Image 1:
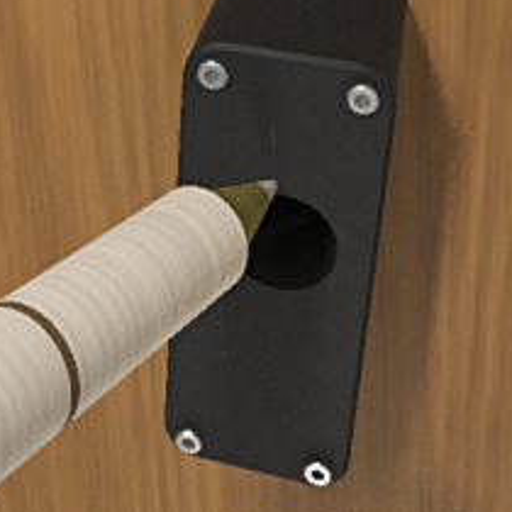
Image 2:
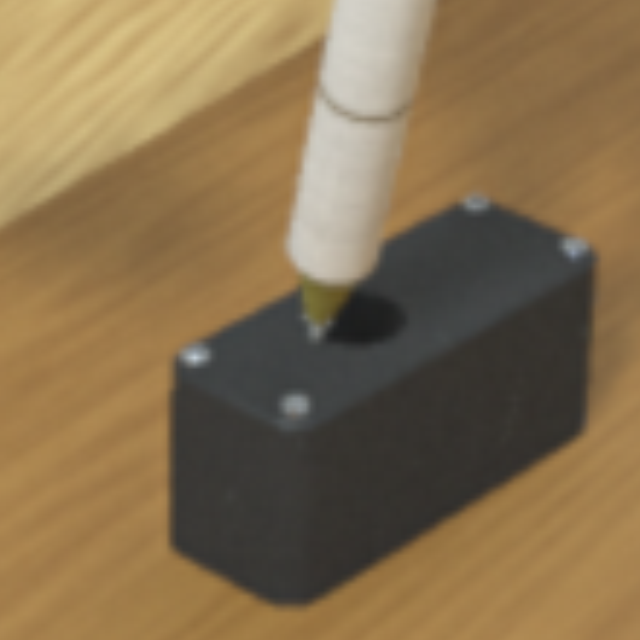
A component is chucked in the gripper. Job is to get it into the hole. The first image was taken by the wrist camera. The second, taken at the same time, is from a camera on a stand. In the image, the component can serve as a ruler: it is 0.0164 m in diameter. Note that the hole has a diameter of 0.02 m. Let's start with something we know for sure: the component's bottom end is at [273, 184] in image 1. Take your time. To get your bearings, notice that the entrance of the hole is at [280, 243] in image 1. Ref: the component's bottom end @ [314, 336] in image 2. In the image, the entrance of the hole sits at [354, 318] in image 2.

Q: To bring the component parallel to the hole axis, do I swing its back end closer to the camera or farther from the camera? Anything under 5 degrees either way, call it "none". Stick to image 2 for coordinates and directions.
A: Farther
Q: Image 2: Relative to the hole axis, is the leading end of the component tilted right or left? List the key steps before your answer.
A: Leading end at [314, 336]
50 mm back along its center line: [351, 159]
If it were straight, that would be at [321, 97]
The difference has a component of 32.2 px right
At about 5.63 px/mm, that's 32.2 / 5.63 = 5.7 mm
Its back end leans asin(5.7 / 50) = 7° that way, so its leading end points left
So: Left
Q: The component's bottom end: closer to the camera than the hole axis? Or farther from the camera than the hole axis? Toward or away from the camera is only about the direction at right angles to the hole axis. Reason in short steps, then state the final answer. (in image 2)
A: Image 2: leading end at [314, 336], hole at [354, 318]
Image 1: leading end at [273, 184], hole at [280, 243]
Let g be the gap along the axis, d the offset away from image 2's camera, and s the offset to the right in image 2
s ≈ -7.4 mm
In image 2 it looks -3.6 mm out along the axis: 0.86 g + 0.51 d = -3.6
In image 1 it looks -3.4 mm across the axis (right is positive): 0.73 d - 0.68 s = -3.4
Solving: g = 2.7 mm, d = -11.6 mm
So: Closer
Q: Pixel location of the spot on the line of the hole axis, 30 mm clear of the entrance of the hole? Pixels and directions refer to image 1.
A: [252, 364]
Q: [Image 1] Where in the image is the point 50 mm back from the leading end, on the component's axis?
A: [110, 304]
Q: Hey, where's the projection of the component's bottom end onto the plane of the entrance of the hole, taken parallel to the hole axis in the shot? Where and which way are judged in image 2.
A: [314, 348]
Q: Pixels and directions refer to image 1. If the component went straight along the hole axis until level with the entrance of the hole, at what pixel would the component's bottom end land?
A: [275, 176]
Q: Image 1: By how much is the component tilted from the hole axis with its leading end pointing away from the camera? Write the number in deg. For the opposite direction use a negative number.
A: 9
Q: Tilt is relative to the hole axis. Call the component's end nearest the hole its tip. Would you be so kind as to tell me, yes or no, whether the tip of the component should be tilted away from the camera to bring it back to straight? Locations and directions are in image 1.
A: No
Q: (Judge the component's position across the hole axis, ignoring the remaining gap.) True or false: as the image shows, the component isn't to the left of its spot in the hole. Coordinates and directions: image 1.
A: False
